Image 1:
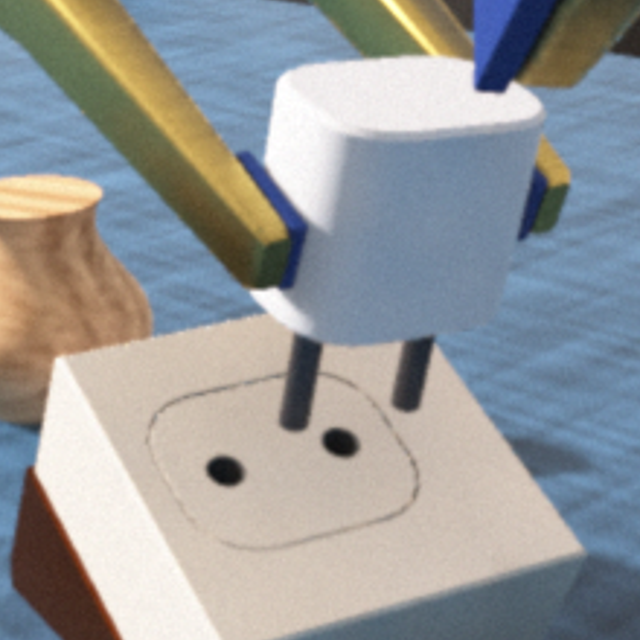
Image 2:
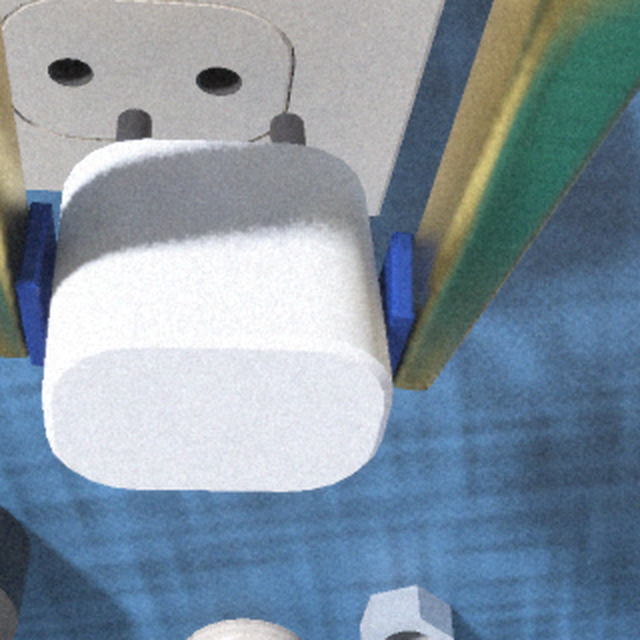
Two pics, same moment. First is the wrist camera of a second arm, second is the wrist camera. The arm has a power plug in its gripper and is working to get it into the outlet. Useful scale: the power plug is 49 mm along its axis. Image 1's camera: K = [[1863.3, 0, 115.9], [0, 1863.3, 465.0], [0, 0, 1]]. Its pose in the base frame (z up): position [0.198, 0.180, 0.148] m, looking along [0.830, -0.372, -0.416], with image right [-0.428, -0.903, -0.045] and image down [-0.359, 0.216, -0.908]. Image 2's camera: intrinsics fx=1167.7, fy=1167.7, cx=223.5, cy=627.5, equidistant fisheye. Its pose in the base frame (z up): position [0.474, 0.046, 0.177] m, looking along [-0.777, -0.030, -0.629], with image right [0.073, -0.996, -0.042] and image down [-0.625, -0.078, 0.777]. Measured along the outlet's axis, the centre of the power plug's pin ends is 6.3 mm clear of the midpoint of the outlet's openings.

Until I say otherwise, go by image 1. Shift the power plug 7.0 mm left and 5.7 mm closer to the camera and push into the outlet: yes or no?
No. Swing the power plug's rear end 7° right and 15° closer to the camera, pivoting on its tip. Then make that move, and guide it straight in.
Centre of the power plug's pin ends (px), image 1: (349, 416)
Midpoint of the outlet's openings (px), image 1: (284, 456)
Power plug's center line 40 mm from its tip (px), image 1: (400, 156)
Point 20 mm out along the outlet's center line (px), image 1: (316, 359)
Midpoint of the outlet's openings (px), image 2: (144, 76)
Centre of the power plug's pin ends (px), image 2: (210, 121)
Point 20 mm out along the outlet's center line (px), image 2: (127, 203)
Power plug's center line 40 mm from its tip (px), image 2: (215, 356)
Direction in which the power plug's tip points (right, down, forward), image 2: [-0.02, -0.88, 0.47]
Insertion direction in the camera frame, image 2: [0.07, -0.97, 0.22]
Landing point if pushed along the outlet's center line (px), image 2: (214, 83)
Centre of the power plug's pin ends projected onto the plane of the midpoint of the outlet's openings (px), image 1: (339, 445)
